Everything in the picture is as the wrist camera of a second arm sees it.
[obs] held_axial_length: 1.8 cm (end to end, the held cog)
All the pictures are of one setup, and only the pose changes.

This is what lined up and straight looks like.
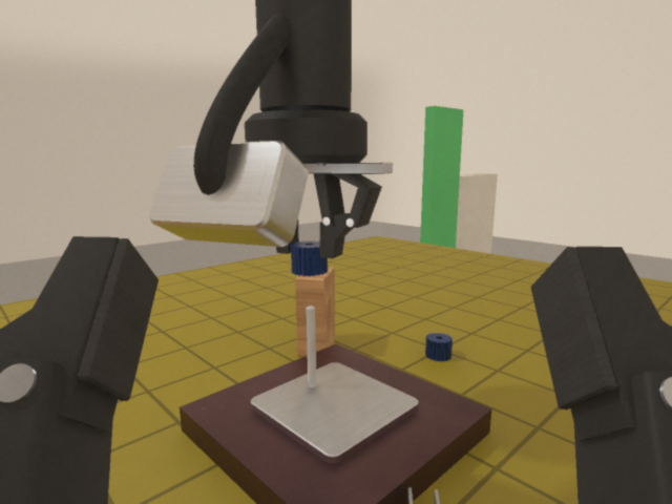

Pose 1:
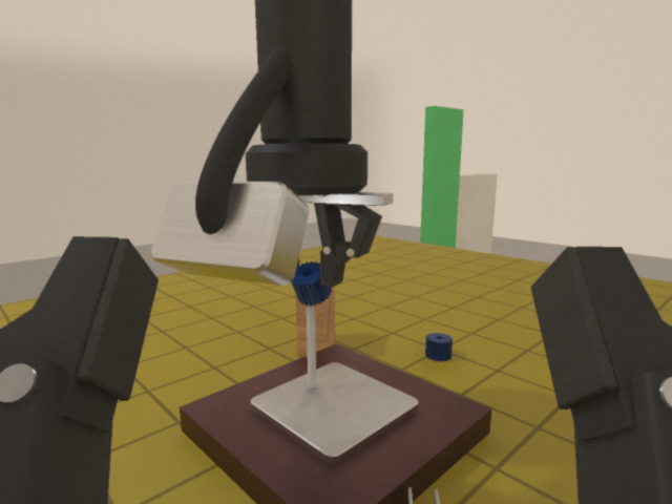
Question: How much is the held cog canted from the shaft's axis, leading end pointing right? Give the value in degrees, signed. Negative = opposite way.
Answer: 14
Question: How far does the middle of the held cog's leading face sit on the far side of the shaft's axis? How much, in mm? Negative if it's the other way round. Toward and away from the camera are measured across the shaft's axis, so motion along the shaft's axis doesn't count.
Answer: 2.2
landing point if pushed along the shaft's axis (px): [315, 306]

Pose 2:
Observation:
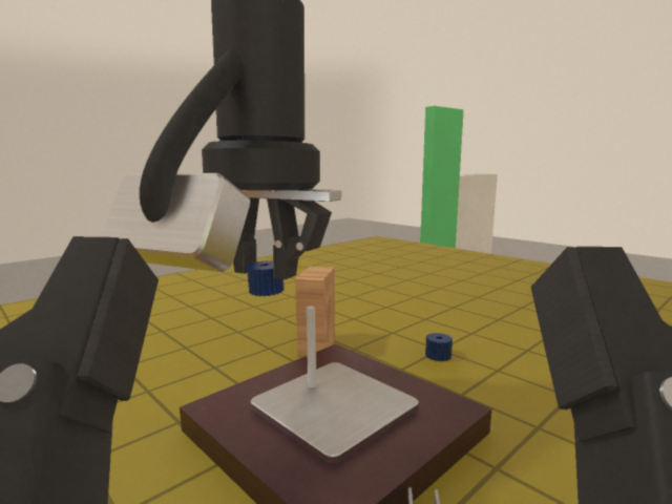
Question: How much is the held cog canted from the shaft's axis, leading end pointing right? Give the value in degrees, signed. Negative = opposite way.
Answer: 2
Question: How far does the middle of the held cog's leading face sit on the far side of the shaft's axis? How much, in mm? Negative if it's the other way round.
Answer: 11.8
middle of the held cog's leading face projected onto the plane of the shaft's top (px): [267, 303]

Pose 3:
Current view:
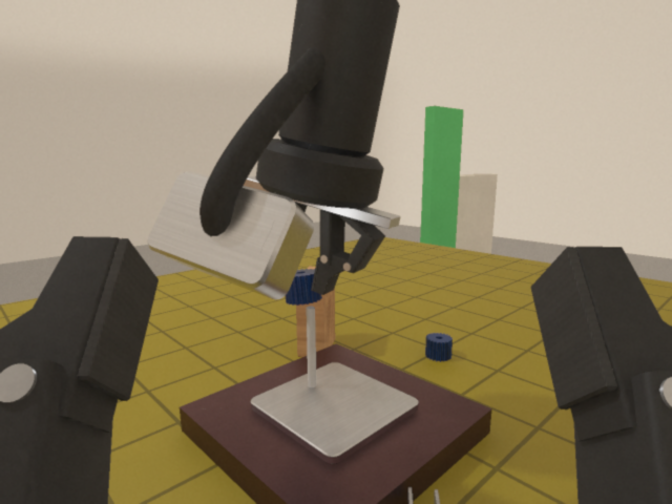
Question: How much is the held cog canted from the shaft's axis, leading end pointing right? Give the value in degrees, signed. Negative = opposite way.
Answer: 5
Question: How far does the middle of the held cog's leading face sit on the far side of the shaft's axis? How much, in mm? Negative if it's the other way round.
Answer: -4.7
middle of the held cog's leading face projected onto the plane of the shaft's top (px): [304, 309]

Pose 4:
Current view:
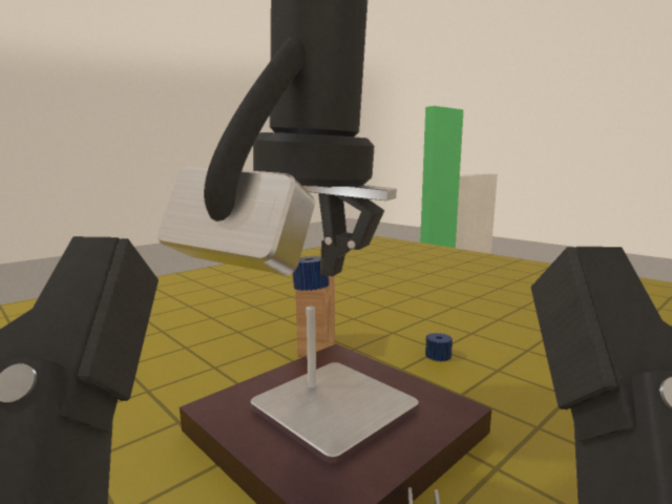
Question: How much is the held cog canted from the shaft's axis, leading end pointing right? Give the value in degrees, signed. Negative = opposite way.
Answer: 4
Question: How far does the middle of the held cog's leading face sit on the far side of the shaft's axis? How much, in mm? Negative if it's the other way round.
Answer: 3.2
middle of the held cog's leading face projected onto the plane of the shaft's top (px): [312, 305]

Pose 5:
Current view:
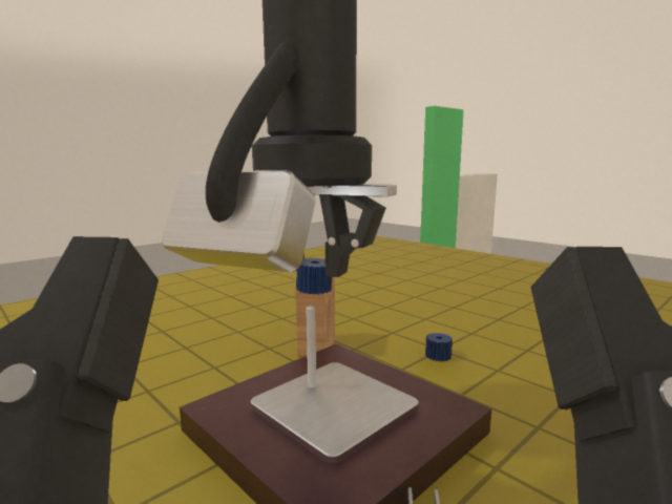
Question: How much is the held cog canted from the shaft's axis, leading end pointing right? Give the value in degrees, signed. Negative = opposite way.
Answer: -3
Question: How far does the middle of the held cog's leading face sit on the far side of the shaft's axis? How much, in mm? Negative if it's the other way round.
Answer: 3.6
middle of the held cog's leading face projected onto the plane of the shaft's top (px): [314, 305]
